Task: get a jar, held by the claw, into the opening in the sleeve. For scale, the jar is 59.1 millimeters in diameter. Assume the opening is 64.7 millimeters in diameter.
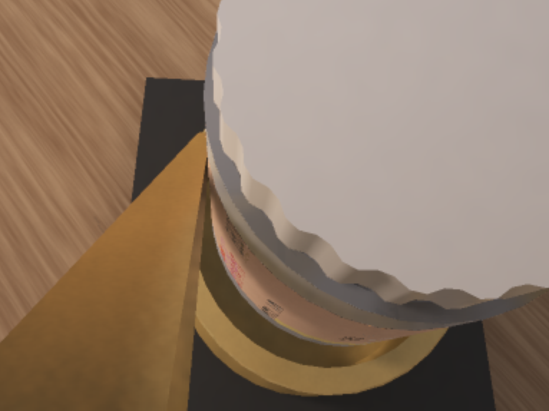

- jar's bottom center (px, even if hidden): (332,207)
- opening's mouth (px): (321,218)
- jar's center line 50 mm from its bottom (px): (373,146)
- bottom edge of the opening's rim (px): (329,367)
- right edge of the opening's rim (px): (447,220)
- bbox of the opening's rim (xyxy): [192, 97, 448, 366]
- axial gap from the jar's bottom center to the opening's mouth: 6.0 mm
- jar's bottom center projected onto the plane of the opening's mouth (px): (328,213)
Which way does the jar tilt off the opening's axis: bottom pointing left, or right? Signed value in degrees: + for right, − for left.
2.1
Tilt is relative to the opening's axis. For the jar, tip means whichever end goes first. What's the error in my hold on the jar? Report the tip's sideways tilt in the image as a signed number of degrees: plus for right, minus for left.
2.1°
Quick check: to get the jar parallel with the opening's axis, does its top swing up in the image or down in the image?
up
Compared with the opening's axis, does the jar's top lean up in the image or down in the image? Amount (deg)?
down, 1.6°
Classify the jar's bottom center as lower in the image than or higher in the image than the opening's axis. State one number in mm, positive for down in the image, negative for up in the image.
-1.0
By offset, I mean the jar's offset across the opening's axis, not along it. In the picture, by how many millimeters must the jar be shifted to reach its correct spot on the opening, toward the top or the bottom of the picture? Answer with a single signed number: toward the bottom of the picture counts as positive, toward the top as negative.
+1.0 mm
